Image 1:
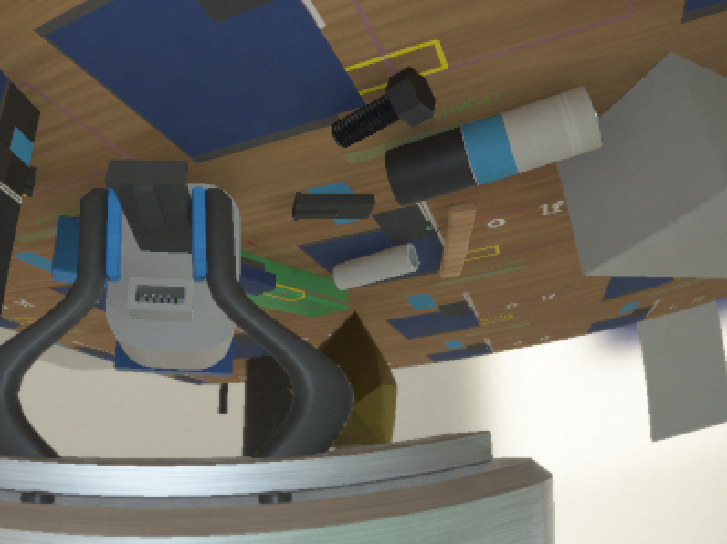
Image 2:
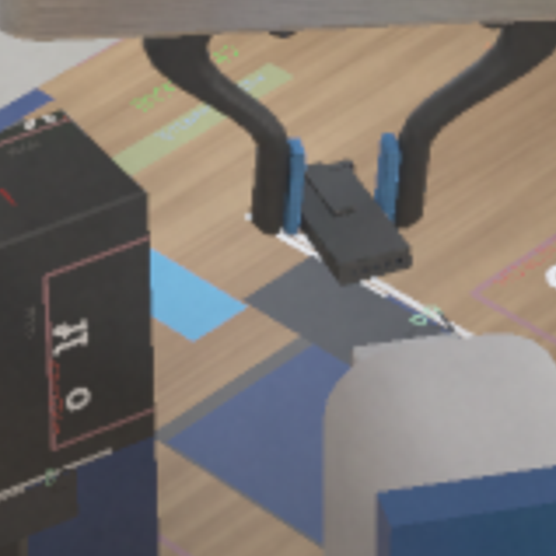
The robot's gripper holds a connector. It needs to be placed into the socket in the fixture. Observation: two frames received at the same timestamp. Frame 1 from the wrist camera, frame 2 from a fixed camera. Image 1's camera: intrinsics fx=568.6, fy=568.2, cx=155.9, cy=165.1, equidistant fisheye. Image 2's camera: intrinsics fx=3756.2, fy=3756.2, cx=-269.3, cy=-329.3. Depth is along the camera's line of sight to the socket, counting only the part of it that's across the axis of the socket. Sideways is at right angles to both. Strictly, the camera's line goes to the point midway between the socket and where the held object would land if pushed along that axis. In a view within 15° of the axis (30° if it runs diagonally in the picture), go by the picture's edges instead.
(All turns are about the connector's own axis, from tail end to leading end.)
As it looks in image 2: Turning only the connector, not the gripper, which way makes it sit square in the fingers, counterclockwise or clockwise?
clockwise
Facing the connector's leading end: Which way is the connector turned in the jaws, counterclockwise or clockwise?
counterclockwise
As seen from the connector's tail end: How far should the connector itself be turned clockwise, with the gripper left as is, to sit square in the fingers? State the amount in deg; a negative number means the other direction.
-8.0
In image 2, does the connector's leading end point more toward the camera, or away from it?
toward
